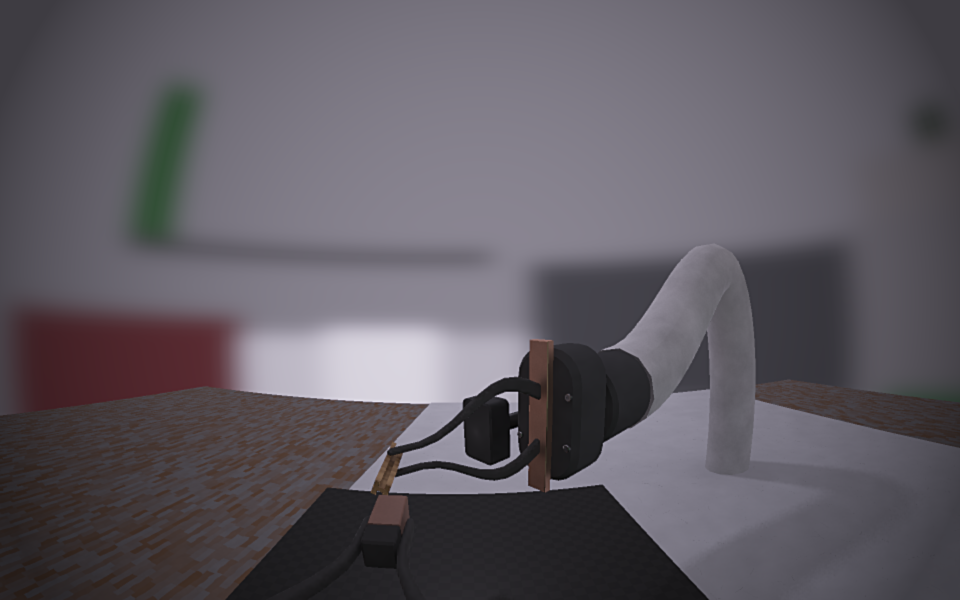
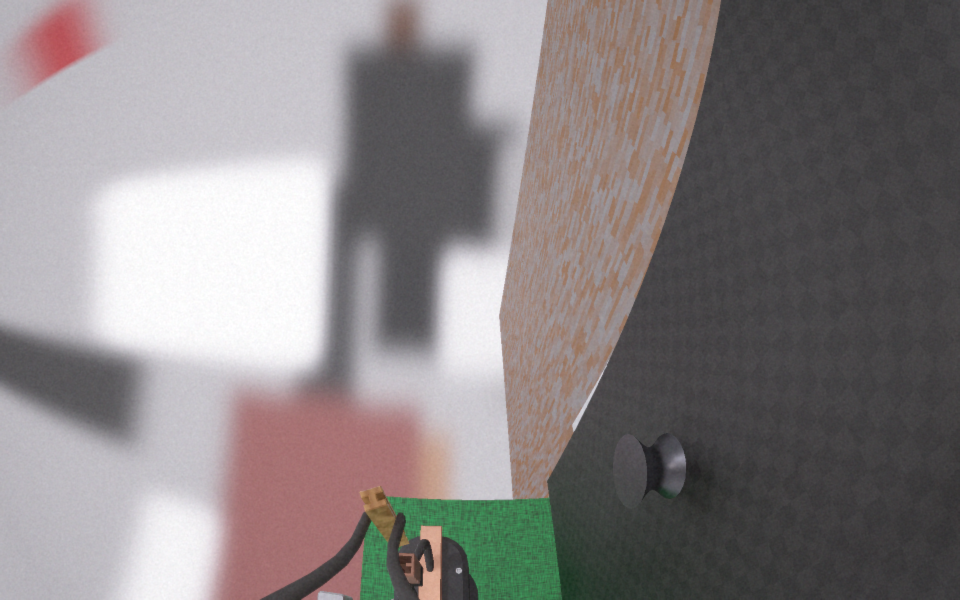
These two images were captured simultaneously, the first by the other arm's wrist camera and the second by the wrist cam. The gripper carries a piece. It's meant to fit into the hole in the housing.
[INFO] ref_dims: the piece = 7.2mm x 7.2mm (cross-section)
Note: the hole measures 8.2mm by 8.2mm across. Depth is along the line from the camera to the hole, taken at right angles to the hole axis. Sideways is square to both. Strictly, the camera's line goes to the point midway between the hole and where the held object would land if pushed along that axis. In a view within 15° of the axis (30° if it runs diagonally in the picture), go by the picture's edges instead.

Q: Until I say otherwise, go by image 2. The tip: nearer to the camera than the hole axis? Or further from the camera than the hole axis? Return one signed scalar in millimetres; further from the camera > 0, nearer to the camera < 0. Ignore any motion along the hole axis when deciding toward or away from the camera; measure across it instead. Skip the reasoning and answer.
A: 6
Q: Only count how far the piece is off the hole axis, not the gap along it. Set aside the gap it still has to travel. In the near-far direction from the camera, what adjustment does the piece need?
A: Move it nearer the camera.
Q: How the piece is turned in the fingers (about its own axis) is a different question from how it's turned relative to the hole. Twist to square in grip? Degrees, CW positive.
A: +23°
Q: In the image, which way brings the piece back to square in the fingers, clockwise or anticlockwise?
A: clockwise
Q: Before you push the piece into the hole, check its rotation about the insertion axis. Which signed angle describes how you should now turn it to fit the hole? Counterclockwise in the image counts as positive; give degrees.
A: -23°
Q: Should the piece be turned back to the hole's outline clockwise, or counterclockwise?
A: clockwise
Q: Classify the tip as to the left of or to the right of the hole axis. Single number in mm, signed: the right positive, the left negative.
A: 5
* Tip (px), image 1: [380, 489]
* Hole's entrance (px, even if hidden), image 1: [394, 507]
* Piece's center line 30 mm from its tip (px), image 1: [392, 461]
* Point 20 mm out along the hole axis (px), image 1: [401, 483]
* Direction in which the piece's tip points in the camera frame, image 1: [0.06, -0.01, -1.00]
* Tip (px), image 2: [398, 538]
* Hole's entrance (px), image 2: [401, 564]
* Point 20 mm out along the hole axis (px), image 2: [393, 553]
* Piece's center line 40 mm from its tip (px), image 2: [376, 504]
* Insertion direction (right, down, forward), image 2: [-0.01, 0.79, 0.62]
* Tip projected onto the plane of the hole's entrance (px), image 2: [404, 547]
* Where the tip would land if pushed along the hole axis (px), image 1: [373, 507]
